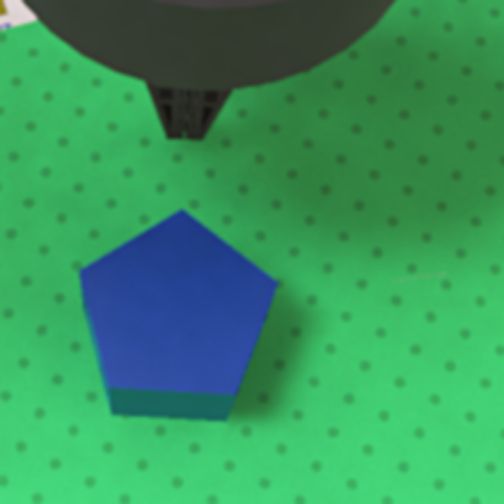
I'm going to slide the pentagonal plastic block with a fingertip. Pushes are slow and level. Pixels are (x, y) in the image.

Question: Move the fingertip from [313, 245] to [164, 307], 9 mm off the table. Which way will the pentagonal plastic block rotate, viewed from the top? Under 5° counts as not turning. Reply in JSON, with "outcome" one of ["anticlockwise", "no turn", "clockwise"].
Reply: {"outcome": "anticlockwise"}
